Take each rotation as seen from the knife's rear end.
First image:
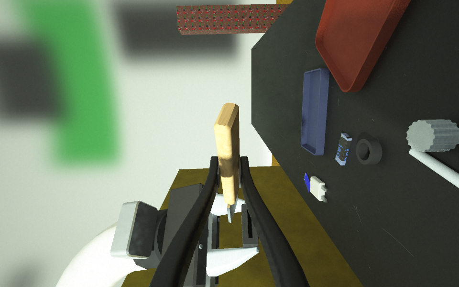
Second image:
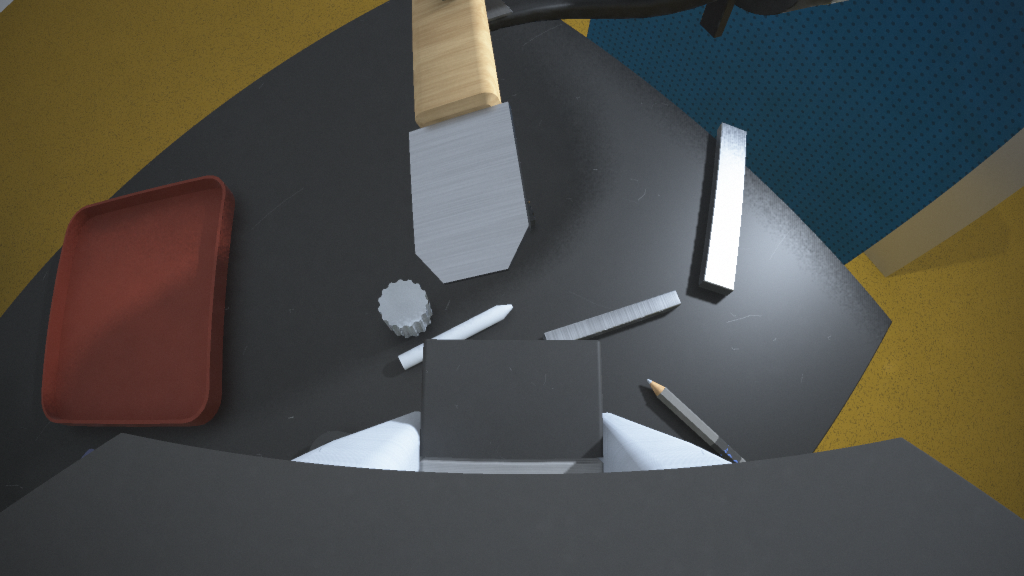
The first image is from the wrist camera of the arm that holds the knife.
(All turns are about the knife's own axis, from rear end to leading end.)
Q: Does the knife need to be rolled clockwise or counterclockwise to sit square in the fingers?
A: counterclockwise
